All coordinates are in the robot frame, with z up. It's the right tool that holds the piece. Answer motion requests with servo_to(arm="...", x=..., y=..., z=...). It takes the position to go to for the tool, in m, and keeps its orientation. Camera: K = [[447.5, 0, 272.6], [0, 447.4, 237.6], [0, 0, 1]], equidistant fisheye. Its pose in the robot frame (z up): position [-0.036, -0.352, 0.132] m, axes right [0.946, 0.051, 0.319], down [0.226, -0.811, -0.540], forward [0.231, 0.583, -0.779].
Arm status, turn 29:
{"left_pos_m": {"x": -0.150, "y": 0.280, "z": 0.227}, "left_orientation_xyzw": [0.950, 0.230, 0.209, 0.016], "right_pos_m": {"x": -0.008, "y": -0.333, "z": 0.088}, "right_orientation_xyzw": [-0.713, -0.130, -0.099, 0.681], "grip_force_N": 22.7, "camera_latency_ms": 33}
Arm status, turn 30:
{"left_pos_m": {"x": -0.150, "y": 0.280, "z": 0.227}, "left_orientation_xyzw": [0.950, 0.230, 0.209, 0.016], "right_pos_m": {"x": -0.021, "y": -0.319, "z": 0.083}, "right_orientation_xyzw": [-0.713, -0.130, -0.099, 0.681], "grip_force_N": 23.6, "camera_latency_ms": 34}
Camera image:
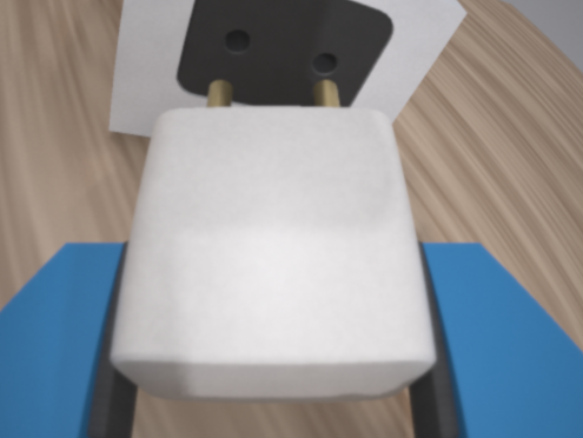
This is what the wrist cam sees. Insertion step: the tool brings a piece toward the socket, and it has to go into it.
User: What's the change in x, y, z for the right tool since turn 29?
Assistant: {"x": -0.013, "y": 0.014, "z": -0.005}

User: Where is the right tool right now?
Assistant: {"x": -0.021, "y": -0.319, "z": 0.083}

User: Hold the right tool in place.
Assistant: servo_to(arm="right", x=-0.021, y=-0.319, z=0.083)
